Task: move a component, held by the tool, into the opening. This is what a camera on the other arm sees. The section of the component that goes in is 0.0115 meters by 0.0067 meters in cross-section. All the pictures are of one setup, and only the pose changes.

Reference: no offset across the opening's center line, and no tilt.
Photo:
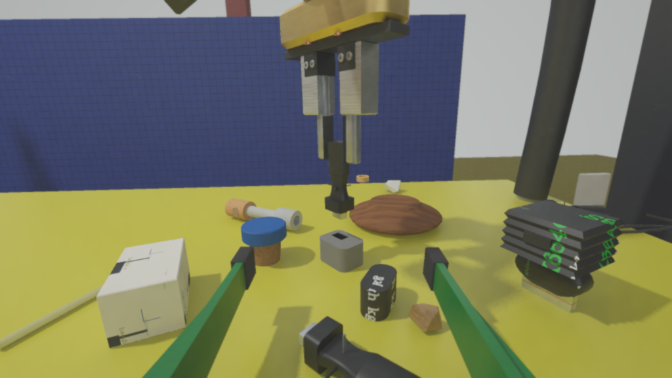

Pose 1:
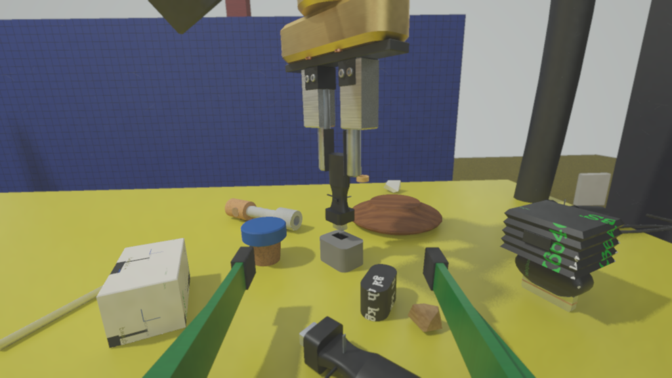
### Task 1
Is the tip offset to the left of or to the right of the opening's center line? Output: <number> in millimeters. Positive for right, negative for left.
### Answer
0.1

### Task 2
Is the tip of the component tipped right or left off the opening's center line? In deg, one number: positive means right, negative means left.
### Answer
-0.3

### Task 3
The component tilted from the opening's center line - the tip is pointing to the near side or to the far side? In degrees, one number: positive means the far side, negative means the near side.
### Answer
0.2

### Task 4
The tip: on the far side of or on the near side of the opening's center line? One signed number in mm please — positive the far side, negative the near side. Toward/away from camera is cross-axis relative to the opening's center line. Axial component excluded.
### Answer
-0.1

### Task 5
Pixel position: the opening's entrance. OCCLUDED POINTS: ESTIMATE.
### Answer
(340, 235)

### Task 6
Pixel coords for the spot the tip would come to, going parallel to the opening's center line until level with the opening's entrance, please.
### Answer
(340, 236)

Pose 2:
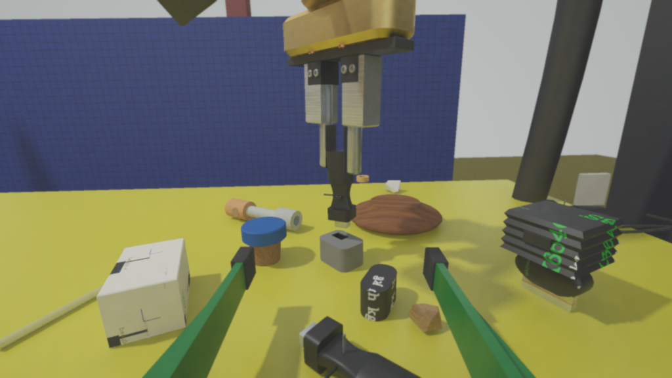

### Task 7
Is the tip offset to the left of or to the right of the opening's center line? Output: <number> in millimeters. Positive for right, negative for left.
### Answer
2.3

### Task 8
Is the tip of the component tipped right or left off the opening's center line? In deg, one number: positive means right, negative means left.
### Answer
1.3

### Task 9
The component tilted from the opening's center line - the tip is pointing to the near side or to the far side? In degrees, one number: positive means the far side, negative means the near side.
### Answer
-1.7

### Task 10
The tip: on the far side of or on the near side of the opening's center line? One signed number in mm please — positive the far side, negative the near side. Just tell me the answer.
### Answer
-2.4

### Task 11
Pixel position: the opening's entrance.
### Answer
(340, 235)

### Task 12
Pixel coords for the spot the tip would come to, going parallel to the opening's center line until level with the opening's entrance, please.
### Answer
(342, 237)

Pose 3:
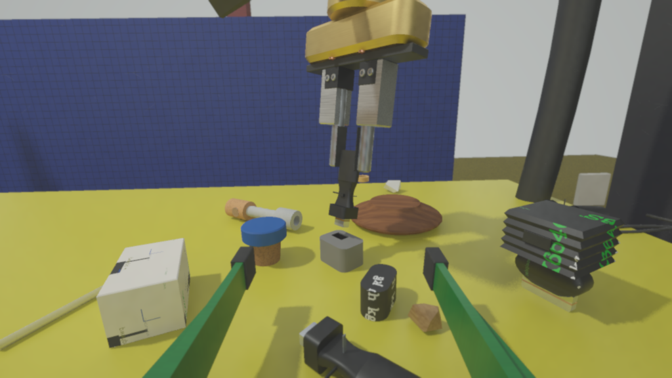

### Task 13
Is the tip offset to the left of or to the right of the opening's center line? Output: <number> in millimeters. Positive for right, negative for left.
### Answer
1.4

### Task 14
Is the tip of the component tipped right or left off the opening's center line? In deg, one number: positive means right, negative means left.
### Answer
-8.8

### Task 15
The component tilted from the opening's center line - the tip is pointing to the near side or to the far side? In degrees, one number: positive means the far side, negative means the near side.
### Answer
-11.7

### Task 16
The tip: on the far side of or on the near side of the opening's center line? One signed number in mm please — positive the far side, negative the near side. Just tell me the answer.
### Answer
-0.6

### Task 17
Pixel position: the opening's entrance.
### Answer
(340, 235)

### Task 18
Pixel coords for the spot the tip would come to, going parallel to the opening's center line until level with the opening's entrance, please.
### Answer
(341, 236)

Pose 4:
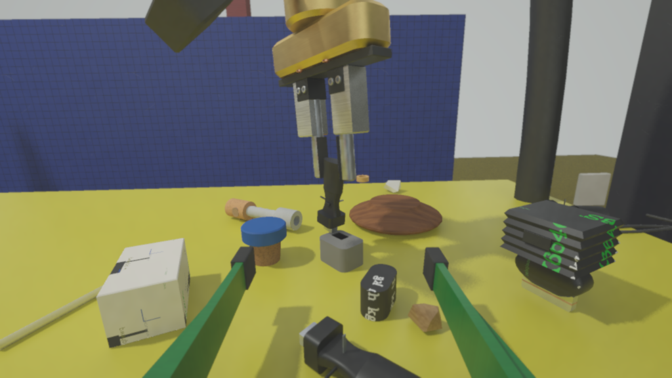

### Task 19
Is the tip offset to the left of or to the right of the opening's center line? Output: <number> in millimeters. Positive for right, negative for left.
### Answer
-8.3

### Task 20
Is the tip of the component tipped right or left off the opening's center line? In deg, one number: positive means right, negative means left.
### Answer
-4.5

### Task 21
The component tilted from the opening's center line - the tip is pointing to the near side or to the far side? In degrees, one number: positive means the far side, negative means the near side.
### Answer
5.6

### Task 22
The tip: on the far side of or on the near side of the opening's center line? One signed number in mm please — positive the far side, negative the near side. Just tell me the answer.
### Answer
9.9

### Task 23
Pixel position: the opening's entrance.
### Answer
(340, 235)

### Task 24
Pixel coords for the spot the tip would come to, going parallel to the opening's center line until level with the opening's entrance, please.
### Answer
(330, 231)

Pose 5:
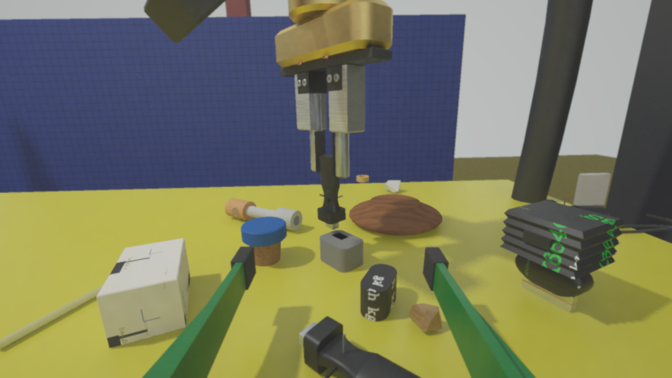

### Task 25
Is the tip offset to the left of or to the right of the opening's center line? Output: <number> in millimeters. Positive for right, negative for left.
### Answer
-6.7

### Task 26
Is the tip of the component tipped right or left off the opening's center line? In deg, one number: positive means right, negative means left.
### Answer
1.0

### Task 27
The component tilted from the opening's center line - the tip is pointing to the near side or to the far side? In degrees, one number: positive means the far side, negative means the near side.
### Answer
0.6

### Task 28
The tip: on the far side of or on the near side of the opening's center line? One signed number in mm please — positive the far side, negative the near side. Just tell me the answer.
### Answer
9.1

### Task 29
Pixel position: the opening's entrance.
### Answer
(340, 235)

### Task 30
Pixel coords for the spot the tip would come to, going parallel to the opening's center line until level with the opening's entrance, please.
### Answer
(332, 231)

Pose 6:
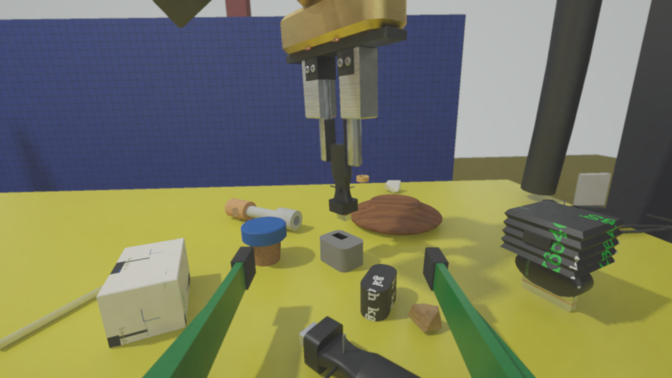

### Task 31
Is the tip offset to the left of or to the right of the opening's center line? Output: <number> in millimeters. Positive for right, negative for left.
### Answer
3.7

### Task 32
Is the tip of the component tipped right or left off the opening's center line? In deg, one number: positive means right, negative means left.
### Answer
2.1

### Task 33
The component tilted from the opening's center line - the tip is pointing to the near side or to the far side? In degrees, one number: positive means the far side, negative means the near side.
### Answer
-1.2

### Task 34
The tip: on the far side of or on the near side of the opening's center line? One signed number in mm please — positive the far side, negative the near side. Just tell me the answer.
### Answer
2.7

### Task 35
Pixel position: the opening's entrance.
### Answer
(340, 235)

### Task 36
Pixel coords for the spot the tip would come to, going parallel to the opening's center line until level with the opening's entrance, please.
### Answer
(344, 234)

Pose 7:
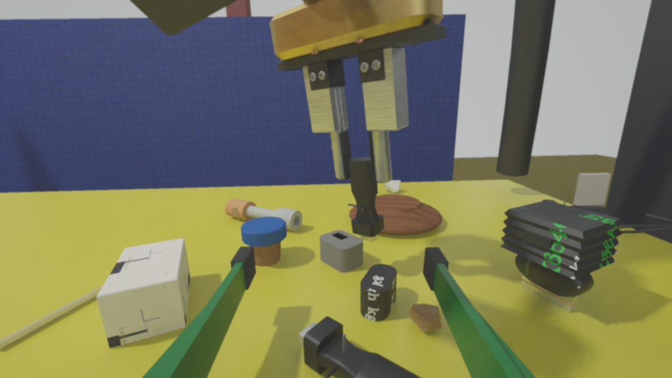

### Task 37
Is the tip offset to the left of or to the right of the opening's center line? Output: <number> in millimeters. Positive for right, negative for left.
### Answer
23.9

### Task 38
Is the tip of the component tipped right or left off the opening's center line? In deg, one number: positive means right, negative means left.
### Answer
6.1

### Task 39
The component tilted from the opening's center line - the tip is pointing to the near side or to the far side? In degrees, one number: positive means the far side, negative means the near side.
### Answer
3.5

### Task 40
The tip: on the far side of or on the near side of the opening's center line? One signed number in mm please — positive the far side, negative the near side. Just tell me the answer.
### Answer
-22.5

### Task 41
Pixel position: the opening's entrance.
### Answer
(340, 235)

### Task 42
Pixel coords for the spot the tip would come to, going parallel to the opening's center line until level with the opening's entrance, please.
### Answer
(369, 248)
